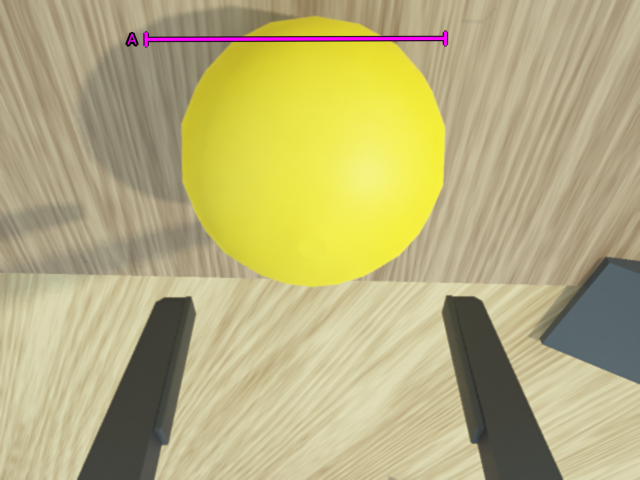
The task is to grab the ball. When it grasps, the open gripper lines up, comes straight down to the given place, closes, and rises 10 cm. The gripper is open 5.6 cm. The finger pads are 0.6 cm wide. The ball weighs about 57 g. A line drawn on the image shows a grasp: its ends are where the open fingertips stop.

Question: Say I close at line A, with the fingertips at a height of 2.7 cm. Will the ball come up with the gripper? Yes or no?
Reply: No

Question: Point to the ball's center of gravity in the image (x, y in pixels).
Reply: [313, 156]
